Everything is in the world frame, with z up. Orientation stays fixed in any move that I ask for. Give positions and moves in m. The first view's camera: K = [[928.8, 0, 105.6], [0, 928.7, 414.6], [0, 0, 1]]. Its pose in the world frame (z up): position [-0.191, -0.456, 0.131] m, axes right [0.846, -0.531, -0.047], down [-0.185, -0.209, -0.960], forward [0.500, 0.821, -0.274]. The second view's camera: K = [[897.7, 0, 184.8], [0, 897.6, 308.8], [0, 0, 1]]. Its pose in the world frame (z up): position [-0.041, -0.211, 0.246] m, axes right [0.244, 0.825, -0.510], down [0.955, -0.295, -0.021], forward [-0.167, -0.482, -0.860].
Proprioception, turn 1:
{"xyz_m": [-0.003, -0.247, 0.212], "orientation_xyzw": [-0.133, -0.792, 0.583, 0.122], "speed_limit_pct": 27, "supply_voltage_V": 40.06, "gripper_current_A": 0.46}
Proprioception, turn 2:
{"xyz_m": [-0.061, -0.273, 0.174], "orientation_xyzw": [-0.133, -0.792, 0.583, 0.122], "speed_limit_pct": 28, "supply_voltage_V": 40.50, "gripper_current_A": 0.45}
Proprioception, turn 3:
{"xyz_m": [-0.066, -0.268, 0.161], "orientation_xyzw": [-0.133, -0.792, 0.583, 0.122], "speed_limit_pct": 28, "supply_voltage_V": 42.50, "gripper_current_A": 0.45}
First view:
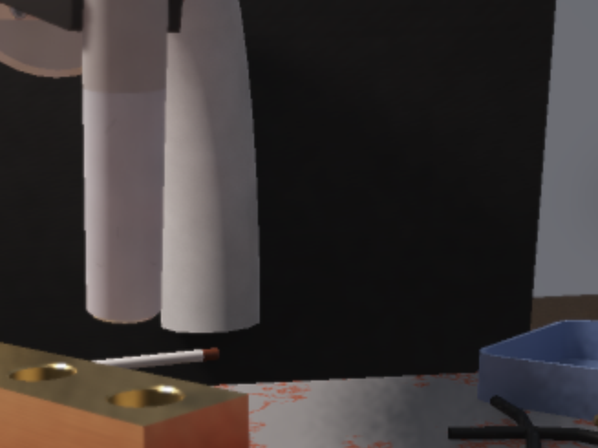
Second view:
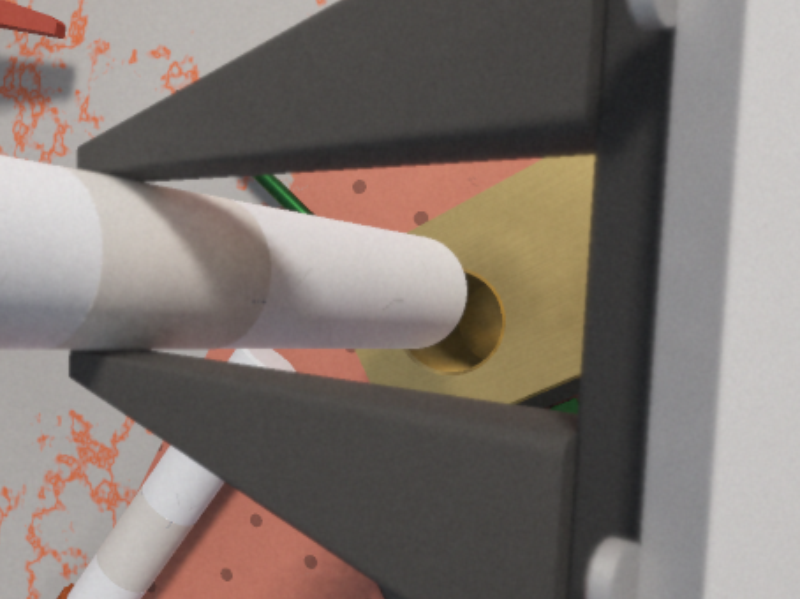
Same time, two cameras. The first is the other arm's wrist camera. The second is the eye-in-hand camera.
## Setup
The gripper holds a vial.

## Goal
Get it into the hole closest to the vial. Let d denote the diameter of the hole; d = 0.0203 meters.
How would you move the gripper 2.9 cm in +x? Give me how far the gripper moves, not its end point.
[0.029, 0.000, 0.000]
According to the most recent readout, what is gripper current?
0.45 A
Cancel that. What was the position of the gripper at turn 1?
[-0.003, -0.247, 0.212]
